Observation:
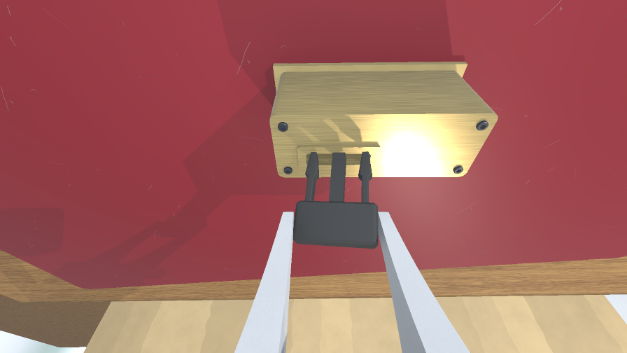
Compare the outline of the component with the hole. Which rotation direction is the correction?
Clockwise

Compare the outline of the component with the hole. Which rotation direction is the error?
Counterclockwise

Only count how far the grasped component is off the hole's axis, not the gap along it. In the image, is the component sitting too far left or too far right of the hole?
Right

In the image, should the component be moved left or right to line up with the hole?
Left

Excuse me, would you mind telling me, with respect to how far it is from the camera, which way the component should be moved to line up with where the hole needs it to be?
Farther from the camera

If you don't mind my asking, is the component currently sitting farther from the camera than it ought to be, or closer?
closer

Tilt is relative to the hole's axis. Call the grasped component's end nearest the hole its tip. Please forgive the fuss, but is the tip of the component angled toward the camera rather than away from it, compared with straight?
Yes

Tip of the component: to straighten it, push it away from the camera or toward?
Away

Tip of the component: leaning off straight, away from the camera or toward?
Toward

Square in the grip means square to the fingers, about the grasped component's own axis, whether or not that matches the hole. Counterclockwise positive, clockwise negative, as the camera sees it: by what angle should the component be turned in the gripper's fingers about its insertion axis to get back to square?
-10°

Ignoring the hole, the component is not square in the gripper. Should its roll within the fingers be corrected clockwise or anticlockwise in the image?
Clockwise

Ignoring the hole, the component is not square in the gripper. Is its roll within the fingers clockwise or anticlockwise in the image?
Anticlockwise

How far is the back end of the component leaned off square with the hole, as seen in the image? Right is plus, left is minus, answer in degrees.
-8°

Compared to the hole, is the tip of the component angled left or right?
Right.

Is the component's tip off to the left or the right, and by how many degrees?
The right, 8°
